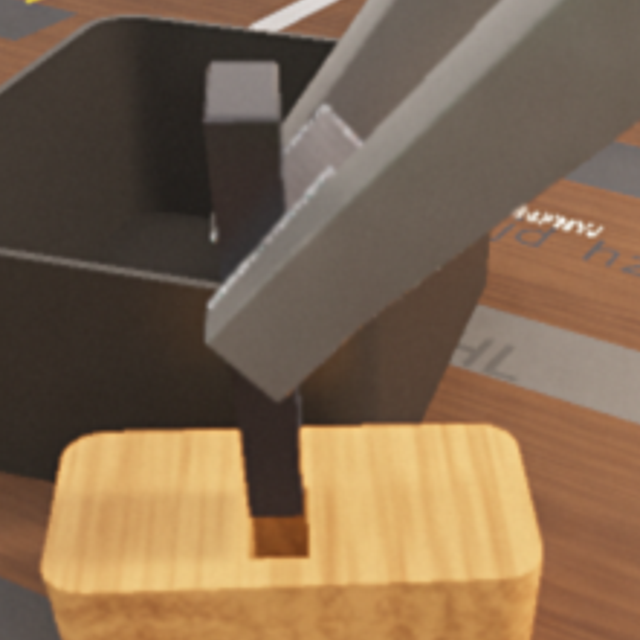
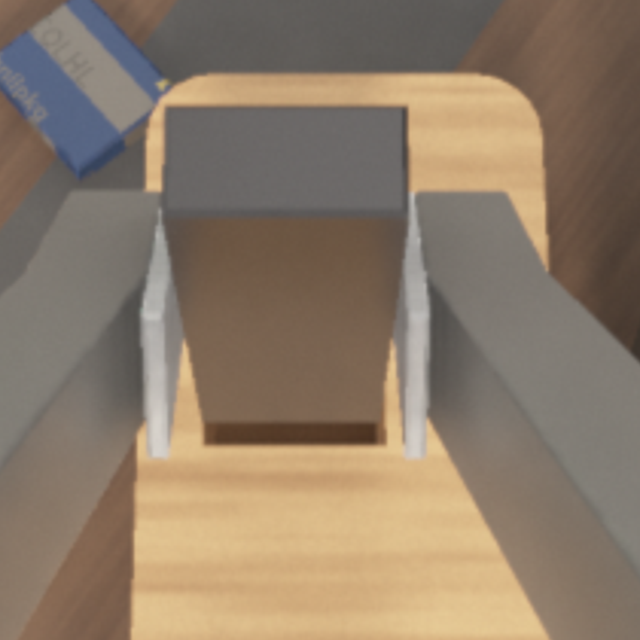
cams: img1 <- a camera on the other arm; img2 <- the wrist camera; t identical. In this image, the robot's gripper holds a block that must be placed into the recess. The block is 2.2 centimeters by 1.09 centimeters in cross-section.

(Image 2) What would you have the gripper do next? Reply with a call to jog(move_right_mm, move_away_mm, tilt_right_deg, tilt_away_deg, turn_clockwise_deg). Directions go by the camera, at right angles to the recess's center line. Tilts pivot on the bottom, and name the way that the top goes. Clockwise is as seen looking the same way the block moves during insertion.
jog(0.4, 0.1, 0, 0, 0)

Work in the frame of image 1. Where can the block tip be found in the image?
(276, 485)

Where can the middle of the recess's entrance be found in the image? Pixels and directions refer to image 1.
(278, 521)

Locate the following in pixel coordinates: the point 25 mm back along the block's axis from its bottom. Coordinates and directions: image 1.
(266, 366)

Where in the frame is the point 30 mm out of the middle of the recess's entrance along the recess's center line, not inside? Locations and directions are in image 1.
(267, 386)

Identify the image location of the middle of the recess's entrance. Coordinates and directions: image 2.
(294, 399)

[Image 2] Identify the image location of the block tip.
(291, 381)

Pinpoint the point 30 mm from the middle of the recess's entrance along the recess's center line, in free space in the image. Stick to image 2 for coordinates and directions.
(292, 327)

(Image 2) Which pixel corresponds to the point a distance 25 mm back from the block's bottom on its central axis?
(289, 316)

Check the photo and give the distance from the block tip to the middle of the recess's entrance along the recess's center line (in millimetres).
9

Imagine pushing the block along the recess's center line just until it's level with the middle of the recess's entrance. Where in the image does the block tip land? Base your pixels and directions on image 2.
(291, 400)

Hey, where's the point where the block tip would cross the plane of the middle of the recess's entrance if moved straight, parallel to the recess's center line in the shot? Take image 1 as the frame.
(279, 523)
